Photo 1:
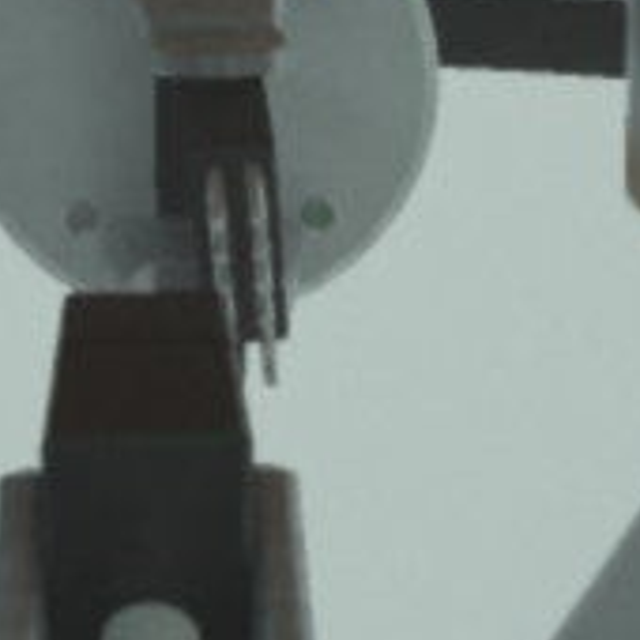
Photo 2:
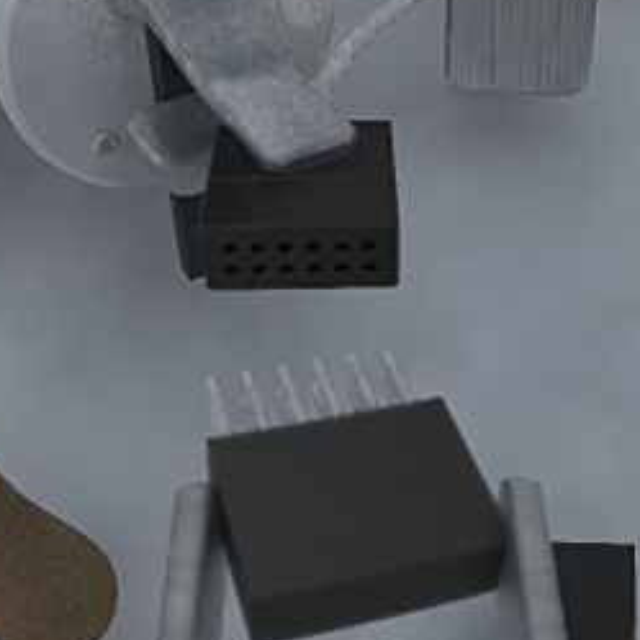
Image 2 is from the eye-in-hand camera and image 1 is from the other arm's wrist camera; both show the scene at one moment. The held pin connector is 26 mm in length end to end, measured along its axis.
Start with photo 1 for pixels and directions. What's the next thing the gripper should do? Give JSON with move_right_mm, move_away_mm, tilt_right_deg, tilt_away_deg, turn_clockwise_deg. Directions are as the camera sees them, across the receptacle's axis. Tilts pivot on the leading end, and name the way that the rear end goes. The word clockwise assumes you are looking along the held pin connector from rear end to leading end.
{"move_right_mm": -8.9, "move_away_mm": 0.2, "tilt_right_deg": -2, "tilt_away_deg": 17, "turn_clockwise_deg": -5}
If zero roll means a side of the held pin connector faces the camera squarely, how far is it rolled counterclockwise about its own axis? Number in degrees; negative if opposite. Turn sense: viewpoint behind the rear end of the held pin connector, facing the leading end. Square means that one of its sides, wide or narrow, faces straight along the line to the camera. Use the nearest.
1
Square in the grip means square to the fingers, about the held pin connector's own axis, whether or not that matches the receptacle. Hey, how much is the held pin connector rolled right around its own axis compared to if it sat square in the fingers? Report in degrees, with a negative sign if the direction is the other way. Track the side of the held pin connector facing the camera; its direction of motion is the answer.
-5
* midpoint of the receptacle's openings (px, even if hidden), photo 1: (147, 459)
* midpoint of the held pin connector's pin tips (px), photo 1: (245, 306)
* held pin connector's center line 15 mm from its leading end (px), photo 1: (235, 215)
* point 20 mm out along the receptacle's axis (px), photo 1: (145, 355)
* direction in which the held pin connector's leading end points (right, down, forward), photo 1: [0.01, 0.42, -0.91]
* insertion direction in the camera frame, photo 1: [0.01, 0.14, -0.99]
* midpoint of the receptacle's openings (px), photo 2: (300, 259)
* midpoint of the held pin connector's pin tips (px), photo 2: (299, 378)
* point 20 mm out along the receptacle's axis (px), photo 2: (295, 376)
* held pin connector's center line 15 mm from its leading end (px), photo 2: (344, 496)
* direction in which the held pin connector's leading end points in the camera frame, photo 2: [-0.29, -0.56, 0.78]
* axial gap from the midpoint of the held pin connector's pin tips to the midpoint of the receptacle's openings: 28.4 mm
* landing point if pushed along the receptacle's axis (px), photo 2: (306, 203)
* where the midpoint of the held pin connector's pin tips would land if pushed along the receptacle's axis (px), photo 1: (275, 440)
